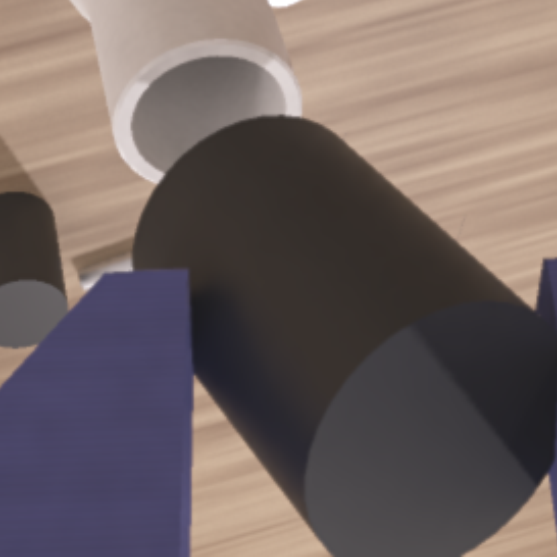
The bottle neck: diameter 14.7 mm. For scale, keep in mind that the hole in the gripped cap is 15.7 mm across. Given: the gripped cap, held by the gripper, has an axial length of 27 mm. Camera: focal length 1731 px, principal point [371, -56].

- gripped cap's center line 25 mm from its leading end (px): [428, 423]
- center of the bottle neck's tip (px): [209, 119]
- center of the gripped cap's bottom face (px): [251, 231]
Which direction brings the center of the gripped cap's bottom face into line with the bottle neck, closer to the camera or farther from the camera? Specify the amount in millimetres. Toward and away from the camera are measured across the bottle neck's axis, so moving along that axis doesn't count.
closer, 1.5 mm
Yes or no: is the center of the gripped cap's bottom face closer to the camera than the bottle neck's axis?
no
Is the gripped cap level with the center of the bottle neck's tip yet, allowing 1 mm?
no
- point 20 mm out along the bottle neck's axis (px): [261, 304]
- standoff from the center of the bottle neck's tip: 11.4 mm
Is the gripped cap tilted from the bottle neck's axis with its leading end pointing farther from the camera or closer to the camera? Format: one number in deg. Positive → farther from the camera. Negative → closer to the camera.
9
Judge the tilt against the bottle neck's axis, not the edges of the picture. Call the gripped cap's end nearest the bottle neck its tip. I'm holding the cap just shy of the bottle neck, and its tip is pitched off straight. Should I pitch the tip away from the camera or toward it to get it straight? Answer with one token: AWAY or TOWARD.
TOWARD
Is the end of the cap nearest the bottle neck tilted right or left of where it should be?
left
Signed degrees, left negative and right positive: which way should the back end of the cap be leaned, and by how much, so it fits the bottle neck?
-16°
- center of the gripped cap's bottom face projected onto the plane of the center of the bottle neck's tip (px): [222, 131]
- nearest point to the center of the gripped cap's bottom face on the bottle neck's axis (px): [237, 219]
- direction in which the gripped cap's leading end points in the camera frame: [-0.48, -0.32, 0.81]
